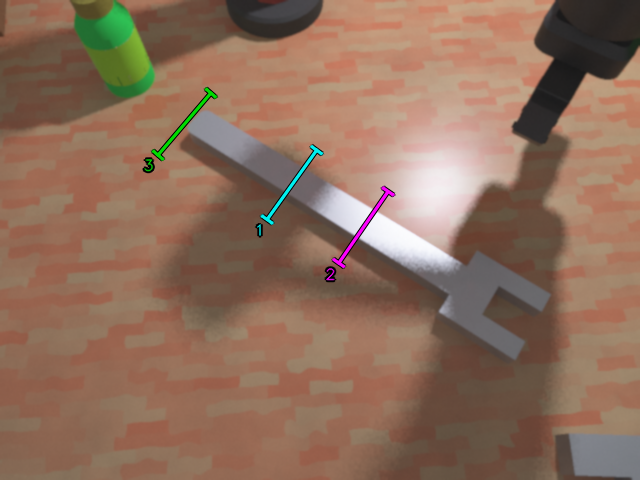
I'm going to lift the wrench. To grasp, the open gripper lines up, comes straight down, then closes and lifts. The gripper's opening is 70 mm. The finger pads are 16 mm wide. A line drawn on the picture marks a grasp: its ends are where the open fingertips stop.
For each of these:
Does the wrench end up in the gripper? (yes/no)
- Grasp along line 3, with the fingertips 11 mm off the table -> no
